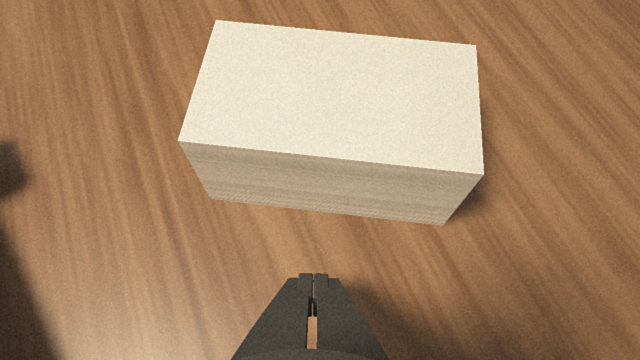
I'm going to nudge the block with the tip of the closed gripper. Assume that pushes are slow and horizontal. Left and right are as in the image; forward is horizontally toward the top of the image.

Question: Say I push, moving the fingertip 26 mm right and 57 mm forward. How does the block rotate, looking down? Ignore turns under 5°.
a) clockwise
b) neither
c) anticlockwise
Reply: c

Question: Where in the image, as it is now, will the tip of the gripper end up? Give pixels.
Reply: [375, 148]

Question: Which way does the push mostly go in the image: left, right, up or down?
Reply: up

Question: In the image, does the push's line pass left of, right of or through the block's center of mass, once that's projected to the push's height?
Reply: Right of it

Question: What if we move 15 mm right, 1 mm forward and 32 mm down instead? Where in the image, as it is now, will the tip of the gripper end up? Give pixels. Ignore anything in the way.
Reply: [347, 296]

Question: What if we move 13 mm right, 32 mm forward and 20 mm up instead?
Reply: [349, 178]
